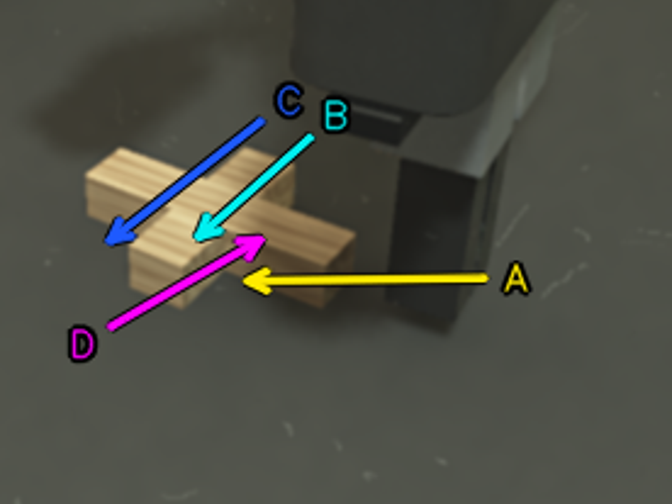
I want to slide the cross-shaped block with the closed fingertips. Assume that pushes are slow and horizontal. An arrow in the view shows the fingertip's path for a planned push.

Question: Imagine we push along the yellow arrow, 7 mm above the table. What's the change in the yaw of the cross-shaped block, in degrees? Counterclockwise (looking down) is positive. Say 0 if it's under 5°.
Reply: -21
